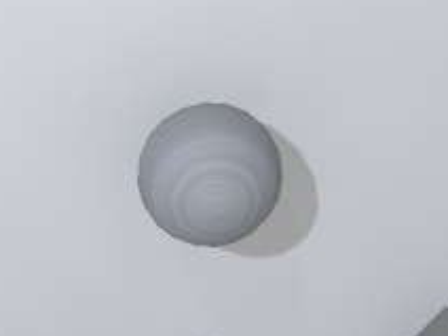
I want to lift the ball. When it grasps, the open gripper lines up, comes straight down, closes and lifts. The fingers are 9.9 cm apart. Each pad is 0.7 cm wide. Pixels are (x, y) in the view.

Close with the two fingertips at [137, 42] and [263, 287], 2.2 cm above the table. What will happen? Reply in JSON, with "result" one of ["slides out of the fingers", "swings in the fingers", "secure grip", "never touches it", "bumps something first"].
{"result": "secure grip"}
